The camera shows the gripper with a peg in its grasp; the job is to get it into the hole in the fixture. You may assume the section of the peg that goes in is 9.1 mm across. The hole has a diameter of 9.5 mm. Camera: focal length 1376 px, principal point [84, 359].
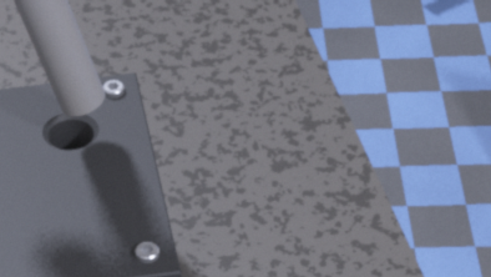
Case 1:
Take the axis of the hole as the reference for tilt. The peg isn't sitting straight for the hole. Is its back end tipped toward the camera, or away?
Away
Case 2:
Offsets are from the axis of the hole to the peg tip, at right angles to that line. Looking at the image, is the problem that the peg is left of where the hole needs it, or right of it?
It's right of it.
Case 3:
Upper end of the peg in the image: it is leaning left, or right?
left
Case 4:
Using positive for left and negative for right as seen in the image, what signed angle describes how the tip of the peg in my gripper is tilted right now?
-15.4°
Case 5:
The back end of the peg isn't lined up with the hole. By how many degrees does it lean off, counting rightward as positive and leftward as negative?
-15.4°
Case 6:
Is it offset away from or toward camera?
Toward
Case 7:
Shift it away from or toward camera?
Away
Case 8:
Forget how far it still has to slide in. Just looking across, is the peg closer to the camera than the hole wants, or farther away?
closer
